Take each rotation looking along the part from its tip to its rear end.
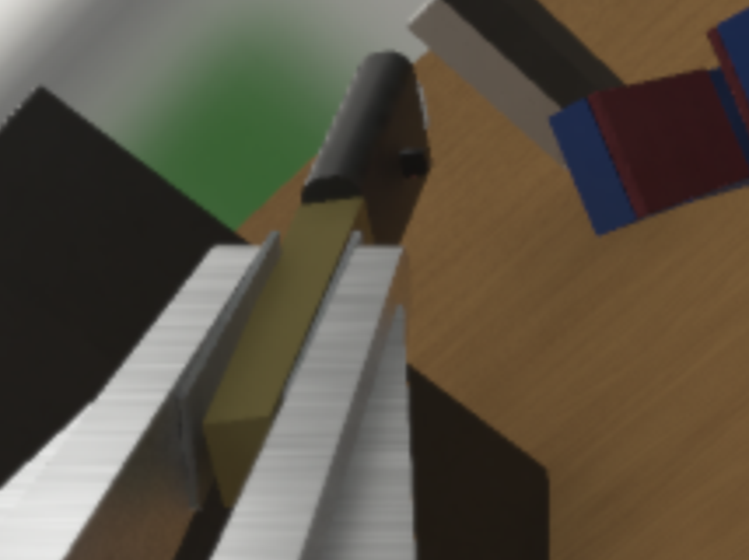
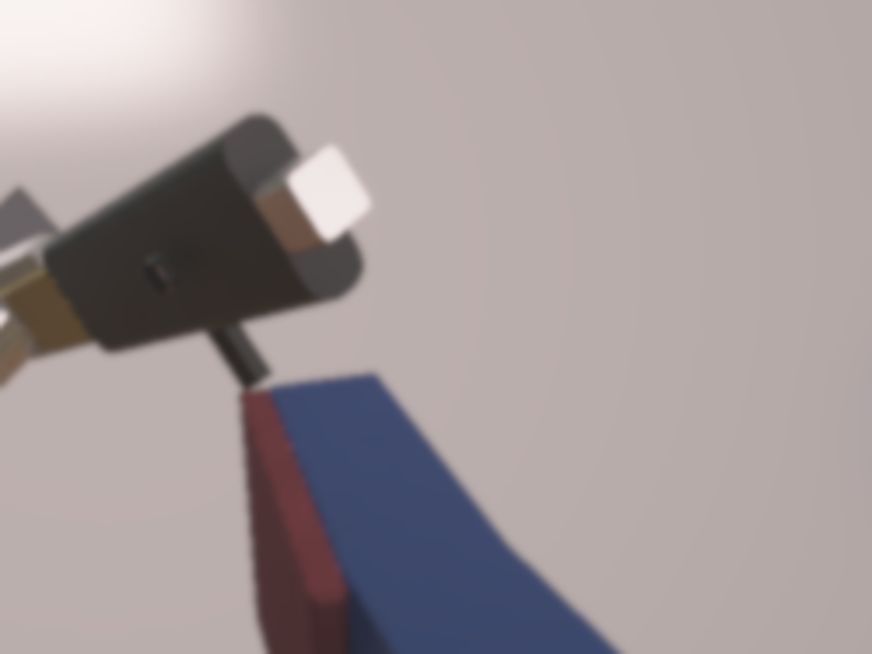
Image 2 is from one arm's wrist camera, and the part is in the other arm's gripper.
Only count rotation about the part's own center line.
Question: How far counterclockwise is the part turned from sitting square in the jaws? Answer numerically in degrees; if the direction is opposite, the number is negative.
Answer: -8
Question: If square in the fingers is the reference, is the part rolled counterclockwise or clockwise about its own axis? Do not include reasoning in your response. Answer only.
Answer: clockwise
